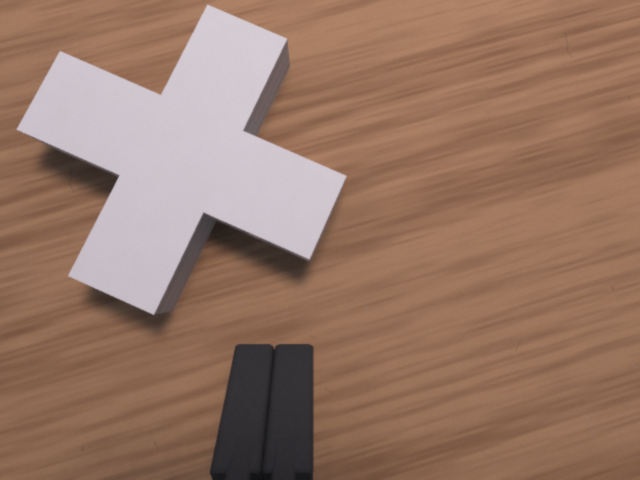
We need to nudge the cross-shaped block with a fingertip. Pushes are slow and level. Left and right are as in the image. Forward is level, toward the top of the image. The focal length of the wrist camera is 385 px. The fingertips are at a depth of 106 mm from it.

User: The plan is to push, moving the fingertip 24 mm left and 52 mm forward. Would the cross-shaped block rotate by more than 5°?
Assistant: No.

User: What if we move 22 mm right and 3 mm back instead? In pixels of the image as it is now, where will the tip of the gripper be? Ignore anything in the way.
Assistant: (355, 370)

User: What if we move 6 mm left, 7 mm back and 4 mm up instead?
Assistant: (251, 390)

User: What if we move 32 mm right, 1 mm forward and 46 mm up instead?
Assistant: (447, 415)
